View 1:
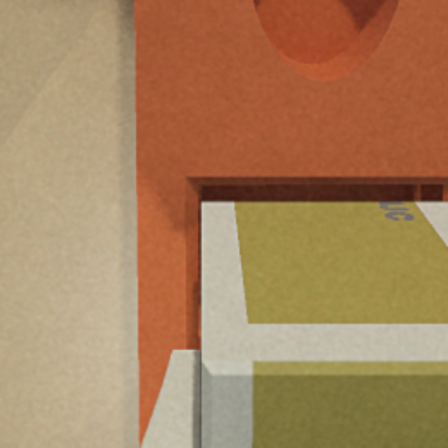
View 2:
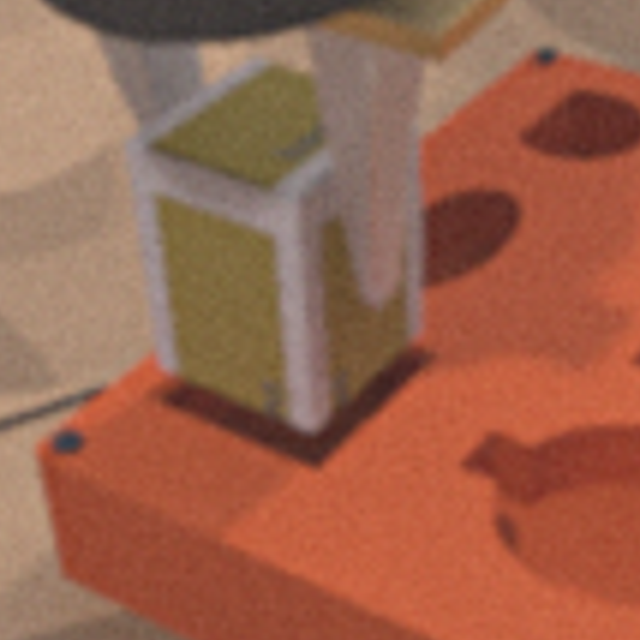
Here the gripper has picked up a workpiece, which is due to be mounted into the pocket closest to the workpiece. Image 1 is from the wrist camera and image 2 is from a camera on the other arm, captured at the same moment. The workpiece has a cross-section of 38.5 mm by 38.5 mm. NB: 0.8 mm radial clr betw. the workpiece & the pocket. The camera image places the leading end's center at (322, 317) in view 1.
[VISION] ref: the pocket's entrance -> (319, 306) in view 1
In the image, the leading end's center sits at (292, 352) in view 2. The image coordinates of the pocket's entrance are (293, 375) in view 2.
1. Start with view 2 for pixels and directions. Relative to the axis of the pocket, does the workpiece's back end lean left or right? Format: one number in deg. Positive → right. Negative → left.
0
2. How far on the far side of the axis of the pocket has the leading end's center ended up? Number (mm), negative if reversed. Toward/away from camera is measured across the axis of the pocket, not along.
0.5
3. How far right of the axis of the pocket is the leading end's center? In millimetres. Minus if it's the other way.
0.1
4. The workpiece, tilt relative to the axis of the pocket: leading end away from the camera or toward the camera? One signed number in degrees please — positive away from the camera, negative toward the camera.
0
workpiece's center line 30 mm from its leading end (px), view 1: (353, 420)
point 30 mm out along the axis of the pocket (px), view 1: (348, 401)
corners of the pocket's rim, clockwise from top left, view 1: (197, 188), (446, 188), (437, 419), (198, 419)
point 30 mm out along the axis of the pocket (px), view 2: (284, 252)
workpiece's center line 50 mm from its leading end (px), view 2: (275, 135)
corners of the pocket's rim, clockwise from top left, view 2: (156, 394), (273, 297), (427, 356), (316, 462)
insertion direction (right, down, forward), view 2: [0.00, 0.74, 0.67]
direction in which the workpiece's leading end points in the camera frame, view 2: [0.01, 0.75, 0.67]
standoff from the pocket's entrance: 5.3 mm
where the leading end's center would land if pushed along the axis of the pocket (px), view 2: (294, 373)
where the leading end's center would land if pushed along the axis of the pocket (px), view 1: (318, 303)
